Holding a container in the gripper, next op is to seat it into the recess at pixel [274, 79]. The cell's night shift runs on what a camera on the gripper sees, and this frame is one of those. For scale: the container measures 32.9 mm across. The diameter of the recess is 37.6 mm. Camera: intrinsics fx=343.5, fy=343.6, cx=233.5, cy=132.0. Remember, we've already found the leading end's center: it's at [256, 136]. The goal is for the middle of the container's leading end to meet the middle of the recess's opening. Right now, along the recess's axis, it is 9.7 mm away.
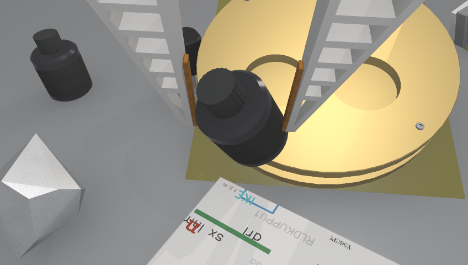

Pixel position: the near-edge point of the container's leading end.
[257, 163]
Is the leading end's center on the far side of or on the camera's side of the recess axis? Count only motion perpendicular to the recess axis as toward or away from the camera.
camera's side
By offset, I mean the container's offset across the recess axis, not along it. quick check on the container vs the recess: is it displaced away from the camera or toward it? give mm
toward the camera, 41.9 mm
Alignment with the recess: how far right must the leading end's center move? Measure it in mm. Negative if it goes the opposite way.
10.7
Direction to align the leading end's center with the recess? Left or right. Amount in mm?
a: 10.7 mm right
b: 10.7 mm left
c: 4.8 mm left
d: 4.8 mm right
a
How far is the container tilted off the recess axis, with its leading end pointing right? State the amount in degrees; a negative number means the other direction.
17
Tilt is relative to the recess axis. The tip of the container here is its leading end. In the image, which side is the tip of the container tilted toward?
Right
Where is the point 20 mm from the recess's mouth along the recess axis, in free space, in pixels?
[274, 56]
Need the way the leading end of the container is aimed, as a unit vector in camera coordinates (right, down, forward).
[0.38, 0.41, 0.83]
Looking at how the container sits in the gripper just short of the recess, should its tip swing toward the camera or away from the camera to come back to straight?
Its tip should swing 2° toward the camera.
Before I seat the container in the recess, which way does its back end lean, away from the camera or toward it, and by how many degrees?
Toward the camera, by 2 degrees.
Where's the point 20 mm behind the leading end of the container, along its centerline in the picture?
[242, 119]
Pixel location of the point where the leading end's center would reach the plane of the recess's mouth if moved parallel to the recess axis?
[257, 145]
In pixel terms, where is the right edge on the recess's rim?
[307, 77]
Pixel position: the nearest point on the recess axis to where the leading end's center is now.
[274, 68]
